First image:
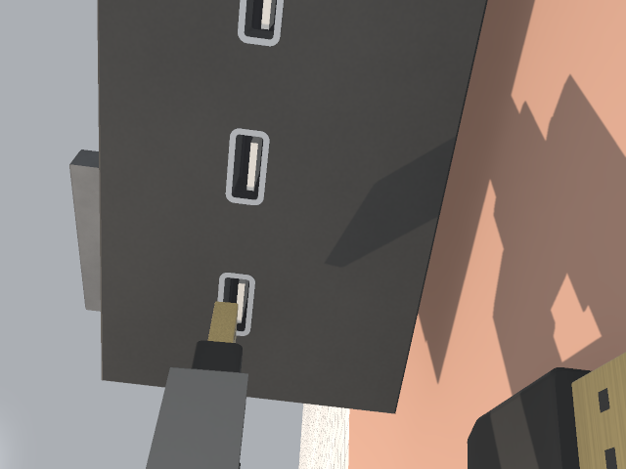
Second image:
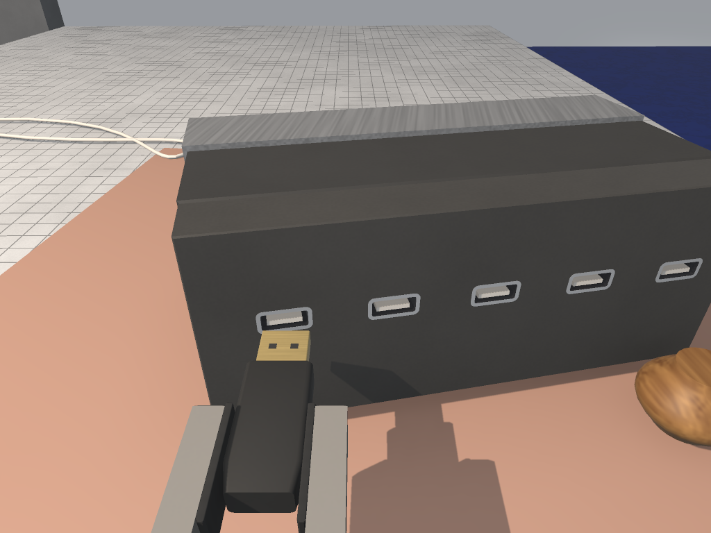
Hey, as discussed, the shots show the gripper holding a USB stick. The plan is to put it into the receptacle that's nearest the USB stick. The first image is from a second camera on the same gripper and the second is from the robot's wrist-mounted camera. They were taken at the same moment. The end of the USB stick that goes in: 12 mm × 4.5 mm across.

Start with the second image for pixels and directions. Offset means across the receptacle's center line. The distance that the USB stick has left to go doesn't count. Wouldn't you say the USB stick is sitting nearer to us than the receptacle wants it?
Yes
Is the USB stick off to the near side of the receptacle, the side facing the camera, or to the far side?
near
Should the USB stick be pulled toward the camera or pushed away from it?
pushed
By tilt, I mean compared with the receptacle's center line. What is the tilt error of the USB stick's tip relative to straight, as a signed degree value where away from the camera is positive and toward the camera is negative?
-2°
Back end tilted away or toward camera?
away
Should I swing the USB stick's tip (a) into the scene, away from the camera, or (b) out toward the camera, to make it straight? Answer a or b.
a
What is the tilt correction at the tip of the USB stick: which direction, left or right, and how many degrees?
Left, 12°
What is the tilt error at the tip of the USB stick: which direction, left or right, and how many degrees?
Right, 12°
